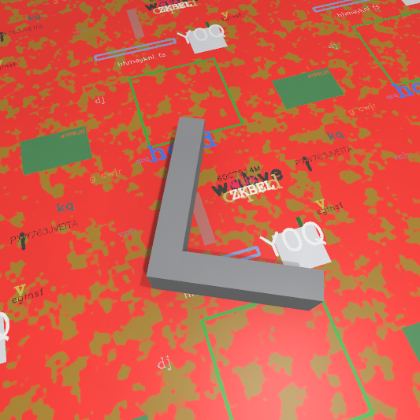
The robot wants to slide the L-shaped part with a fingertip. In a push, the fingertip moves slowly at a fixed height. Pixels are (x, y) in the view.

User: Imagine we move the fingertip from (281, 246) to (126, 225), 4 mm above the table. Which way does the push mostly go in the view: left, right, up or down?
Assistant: left

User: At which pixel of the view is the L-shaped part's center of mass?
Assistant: (206, 232)

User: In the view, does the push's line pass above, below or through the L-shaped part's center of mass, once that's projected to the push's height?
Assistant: Through it

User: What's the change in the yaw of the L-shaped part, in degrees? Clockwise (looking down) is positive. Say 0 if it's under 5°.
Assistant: 0
